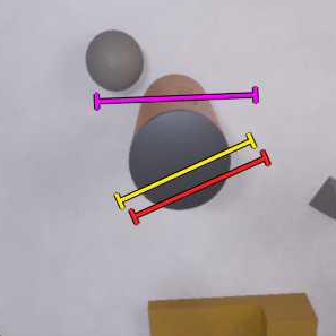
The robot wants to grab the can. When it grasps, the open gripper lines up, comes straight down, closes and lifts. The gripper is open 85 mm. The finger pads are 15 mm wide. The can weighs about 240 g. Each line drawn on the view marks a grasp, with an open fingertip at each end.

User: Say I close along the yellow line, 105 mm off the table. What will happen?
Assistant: It's held firmly, and lifts cleanly.
